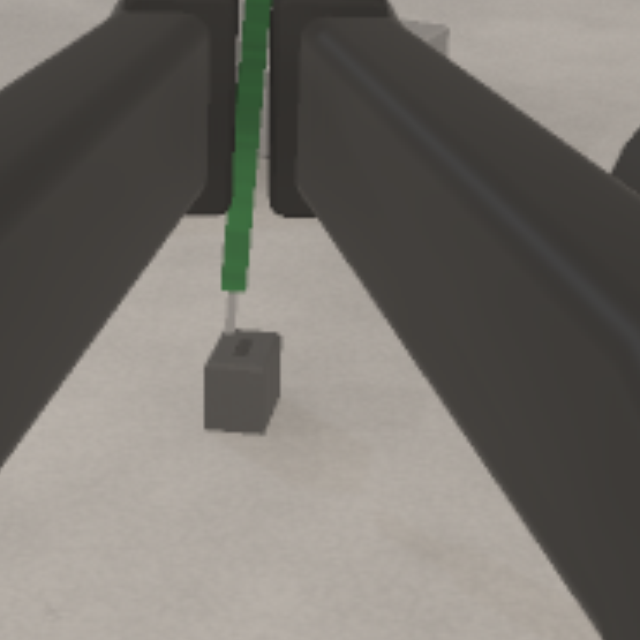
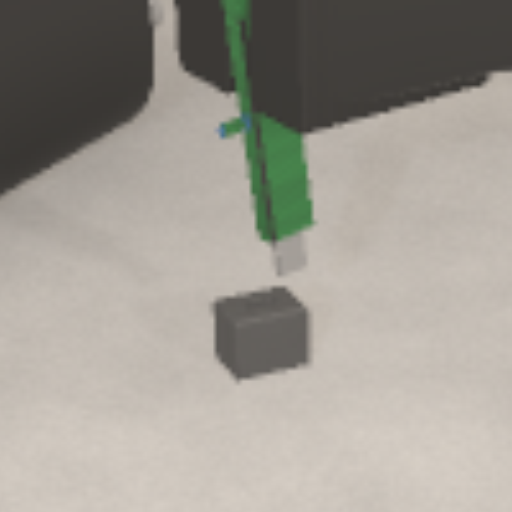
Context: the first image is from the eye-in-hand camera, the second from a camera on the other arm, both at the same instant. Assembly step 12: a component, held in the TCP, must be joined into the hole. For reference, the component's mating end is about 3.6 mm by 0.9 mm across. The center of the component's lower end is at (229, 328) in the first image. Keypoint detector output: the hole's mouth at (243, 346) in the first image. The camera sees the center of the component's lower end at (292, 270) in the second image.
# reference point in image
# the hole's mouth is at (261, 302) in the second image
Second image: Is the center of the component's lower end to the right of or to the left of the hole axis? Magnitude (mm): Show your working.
Lower end at (292, 270), hole at (261, 302)
Gap along the axis ≈ 3.3 mm
Pushed straight in, it lands at (292, 299)
Its miss has a component of 31.1 px to the right
Scale that way ≈ 9.35 px/mm
Offset = 31.1 / 9.35 = 3.3 mm
=> 3.3 mm right
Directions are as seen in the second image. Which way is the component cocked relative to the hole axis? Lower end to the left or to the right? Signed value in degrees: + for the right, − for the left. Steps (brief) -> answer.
Lower end at (292, 270)
10 mm back along its center line: (279, 181)
If it were straight, that would be at (291, 181)
The difference has a component of 11.9 px to the left
At about 9.74 px/mm, that's 11.9 / 9.74 = 1.2 mm
Its top leans asin(1.2 / 10) = 7° that way, so its lower end points to the right
=> +7
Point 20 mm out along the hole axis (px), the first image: (244, 151)
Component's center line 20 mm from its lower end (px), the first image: (247, 123)
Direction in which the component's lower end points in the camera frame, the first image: [-0.09, 0.99, 0.09]
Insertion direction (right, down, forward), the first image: [-0.01, 0.98, 0.19]
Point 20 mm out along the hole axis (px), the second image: (257, 121)
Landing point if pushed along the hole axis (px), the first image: (229, 361)
